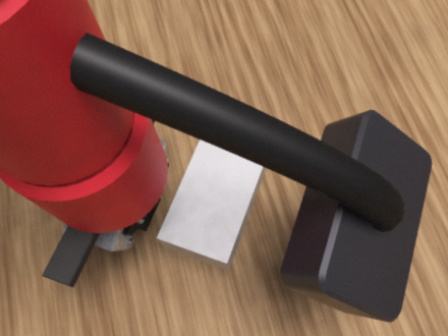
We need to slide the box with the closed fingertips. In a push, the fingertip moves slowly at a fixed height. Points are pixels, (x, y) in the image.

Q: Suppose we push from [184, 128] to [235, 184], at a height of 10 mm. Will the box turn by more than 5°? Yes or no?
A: Yes
